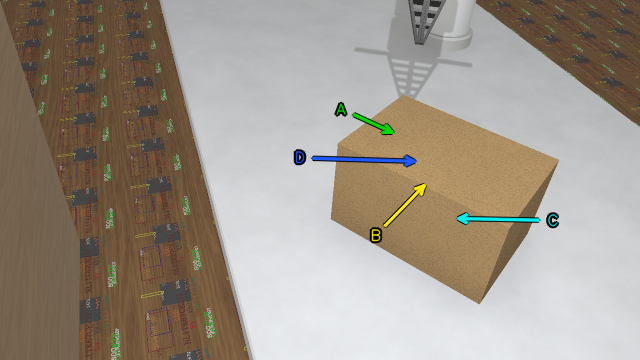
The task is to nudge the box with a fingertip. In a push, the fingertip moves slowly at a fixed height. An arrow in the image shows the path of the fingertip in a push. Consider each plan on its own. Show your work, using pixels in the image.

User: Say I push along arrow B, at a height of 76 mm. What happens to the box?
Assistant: Center of mass: (438, 191)
Path: (385, 225) to (423, 185)
Looking along the push, its line passes 2 mm left of the center of mass.
That leaves almost no lever to turn it.
Answer: It slides along with almost no turn.

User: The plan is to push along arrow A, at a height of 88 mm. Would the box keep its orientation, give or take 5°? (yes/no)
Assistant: Center of mass: (438, 191)
Path: (354, 114) to (391, 132)
Looking along the push, its line passes 1 mm left of the center of mass.
That leaves almost no lever to turn it.
Answer: yes
